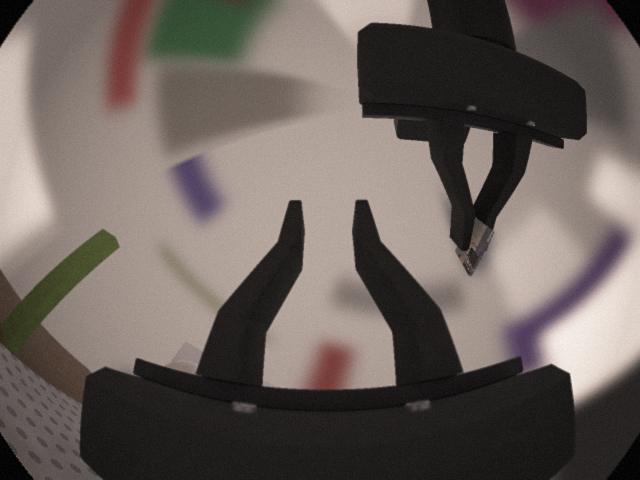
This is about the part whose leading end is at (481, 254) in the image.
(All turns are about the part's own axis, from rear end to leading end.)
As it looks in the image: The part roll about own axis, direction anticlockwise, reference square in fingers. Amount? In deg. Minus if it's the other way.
-18
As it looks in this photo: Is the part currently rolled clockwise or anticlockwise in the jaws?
Clockwise
